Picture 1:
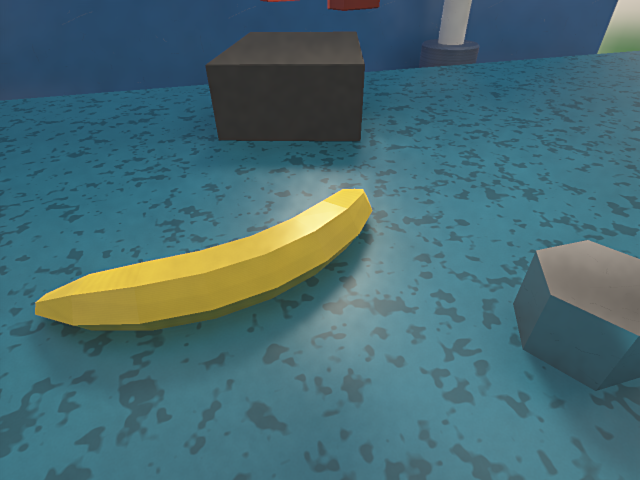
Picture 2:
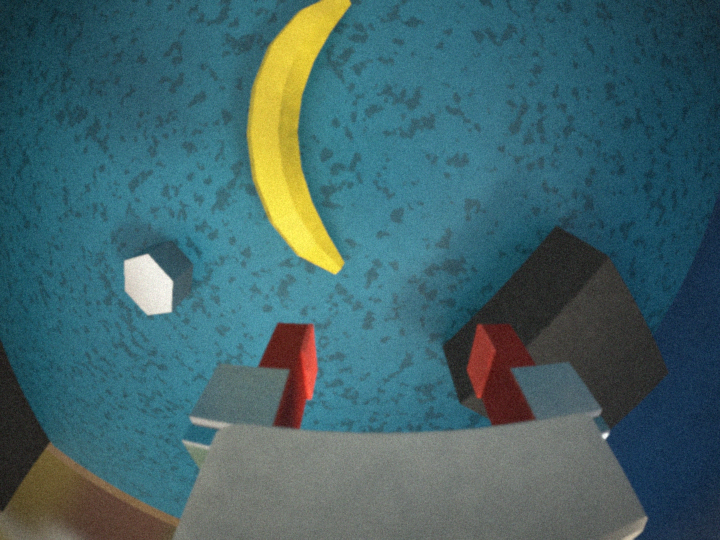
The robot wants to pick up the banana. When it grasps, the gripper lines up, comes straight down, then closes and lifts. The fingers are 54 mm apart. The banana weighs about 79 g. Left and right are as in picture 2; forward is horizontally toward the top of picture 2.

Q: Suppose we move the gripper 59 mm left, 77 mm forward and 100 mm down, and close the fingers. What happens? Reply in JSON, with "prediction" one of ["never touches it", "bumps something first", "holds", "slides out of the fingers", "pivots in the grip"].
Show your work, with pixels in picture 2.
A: Open fingertips: [241, 128] and [329, 122]
Their height above the table: 6 mm
Way in: clear.
The fingers overlap it by 20 mm from their tips.
Width at the pads: 32 mm
Once gripped, the pads press on it head-on.
Weight: about 79 g
Center of mass: [287, 131], 9 mm horizontally from the middle of where it's gripped
The pads can hold that.
Answer: {"prediction": "holds"}
